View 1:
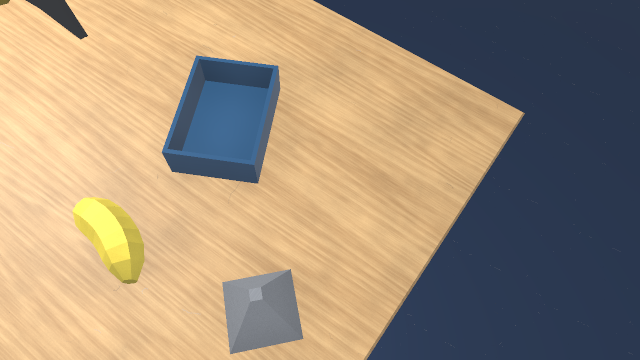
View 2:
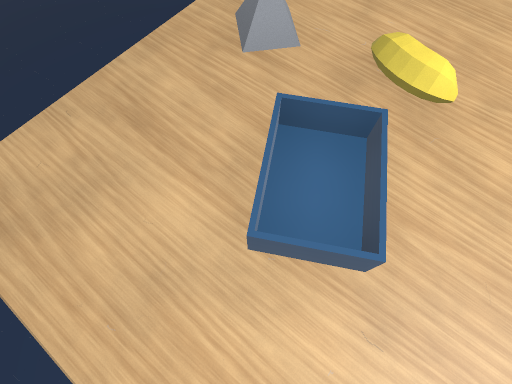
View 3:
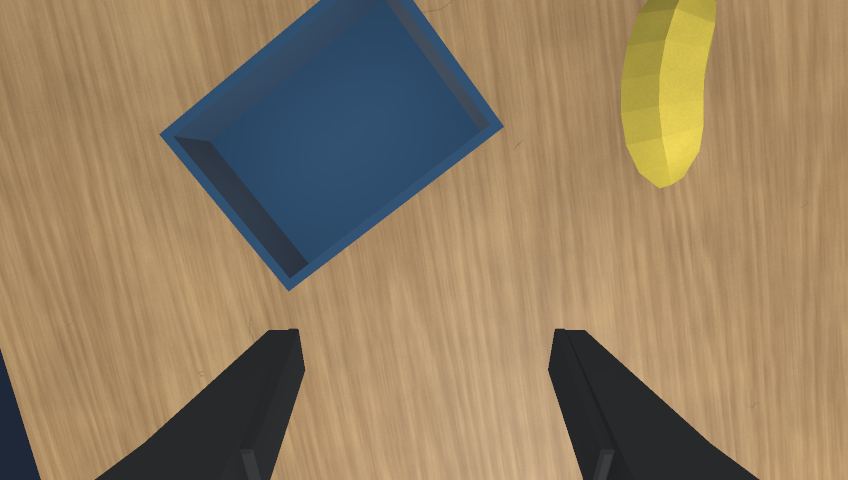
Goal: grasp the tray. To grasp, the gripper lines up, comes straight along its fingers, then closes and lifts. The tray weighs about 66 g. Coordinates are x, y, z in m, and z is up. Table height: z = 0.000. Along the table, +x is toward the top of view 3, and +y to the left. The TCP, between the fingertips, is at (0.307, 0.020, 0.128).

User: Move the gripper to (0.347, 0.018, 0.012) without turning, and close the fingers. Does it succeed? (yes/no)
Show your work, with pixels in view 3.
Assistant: Open fingertips: (371, 165) and (489, 165)
Their height above the table: 0.012 m
Way in: clear.
The fingers overlap it by 0.026 m from their tips.
Width at the pads: 0.032 m
Once gripped, the pads press on it head-on.
Weight: about 66 g
Center of mass: (341, 135)
The pads can hold that.
Answer: yes
